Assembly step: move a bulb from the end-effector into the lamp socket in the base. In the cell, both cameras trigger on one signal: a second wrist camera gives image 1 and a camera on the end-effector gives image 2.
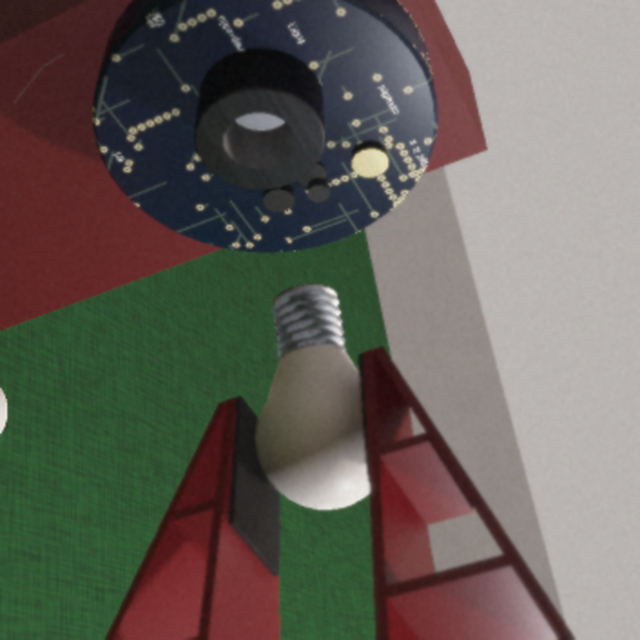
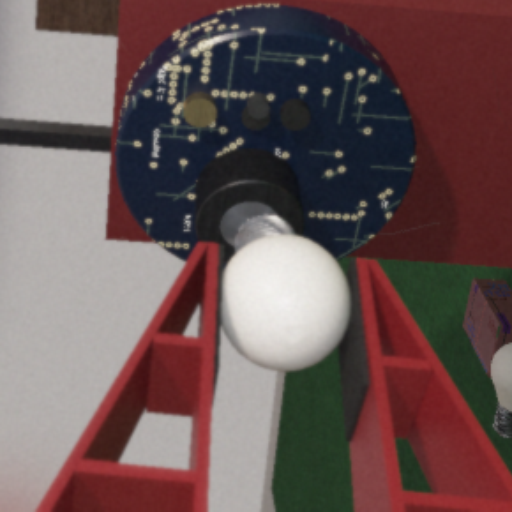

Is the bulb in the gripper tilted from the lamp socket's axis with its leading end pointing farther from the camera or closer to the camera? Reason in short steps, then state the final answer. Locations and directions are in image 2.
Leading end at [264, 241]
30 mm back along its center line: [287, 313]
If it were straight, that would be at [276, 357]
The difference has a component of 37.3 px closer to the camera
At about 4.51 px/mm, that's 37.3 / 4.51 = 8.3 mm
Its rear end leans asin(8.3 / 30) = 16° that way, so its leading end points farther from the camera
Final answer: farther

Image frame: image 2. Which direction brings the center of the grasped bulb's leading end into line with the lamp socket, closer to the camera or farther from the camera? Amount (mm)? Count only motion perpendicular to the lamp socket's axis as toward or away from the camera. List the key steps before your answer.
Image 2: leading end at [264, 241], lamp socket at [250, 226]
Image 1: leading end at [304, 298], lamp socket at [259, 141]
Let g be the gap along the axis, d the offset away from image 2's camera, and s the offset to the right in image 2
s ≈ 2.7 mm
In image 2 it looks 3.2 mm out along the axis: 0.62 g + 0.79 d - 0.01 s = 3.2
In image 1 it looks 27.5 mm out along the axis: 0.63 g - 0.58 d + 0.51 s = 27.5
Solving: g = 26.3 mm, d = -16.5 mm
Final answer: 16.5 mm farther

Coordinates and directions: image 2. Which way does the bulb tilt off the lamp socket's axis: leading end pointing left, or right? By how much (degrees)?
4 deg left

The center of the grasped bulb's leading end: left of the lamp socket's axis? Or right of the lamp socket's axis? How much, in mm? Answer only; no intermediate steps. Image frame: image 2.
2.7 mm right
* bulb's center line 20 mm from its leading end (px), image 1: [319, 405]
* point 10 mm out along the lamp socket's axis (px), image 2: [252, 255]
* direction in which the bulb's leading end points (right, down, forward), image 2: [-0.06, -0.23, 0.97]
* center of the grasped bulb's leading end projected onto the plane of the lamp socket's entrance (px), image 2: [256, 164]
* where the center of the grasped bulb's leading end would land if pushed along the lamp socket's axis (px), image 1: [302, 199]

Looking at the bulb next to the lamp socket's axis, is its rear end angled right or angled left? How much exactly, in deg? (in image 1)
7 deg right

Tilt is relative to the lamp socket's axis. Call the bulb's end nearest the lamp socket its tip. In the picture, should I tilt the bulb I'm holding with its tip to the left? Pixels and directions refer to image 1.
No
